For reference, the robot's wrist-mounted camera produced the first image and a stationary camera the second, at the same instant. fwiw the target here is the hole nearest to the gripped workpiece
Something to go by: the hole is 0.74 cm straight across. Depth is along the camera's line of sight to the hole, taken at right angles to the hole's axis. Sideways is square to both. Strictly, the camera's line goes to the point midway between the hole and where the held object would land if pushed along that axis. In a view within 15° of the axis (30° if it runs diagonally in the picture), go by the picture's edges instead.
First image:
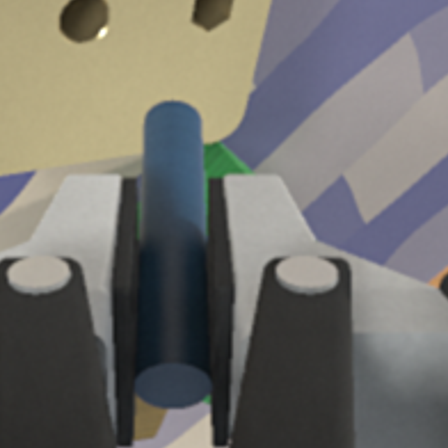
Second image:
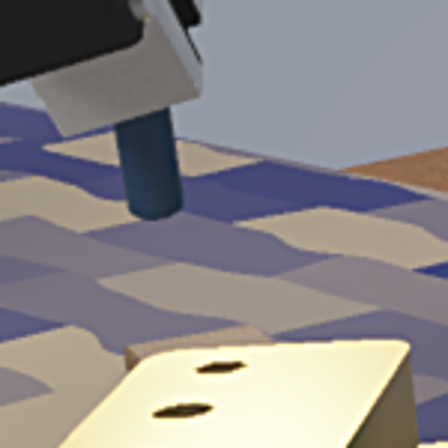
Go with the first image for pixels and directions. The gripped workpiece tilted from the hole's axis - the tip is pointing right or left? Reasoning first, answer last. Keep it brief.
Tip at (172, 124)
30 mm back along its center line: (172, 317)
If it were straight, that would be at (310, 289)
The difference has a component of 121.7 px left
At about 10.28 px/mm, that's 121.7 / 10.28 = 11.8 mm
Its tail end leans asin(11.8 / 30) = 23° that way, so its tip points right
Final answer: right
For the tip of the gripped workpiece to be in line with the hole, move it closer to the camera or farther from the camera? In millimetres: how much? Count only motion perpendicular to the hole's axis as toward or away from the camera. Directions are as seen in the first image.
0.0 mm
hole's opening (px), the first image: (84, 19)
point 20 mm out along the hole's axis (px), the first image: (148, 95)
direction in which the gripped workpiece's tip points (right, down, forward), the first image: [0.00, -0.73, 0.68]
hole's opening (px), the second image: (183, 411)
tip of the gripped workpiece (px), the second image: (156, 202)
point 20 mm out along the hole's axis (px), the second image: (162, 254)
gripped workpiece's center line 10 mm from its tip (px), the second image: (145, 137)
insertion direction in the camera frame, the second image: [0.07, 0.96, 0.28]
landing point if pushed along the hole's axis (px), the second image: (182, 411)
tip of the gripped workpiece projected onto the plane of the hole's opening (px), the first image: (85, 19)
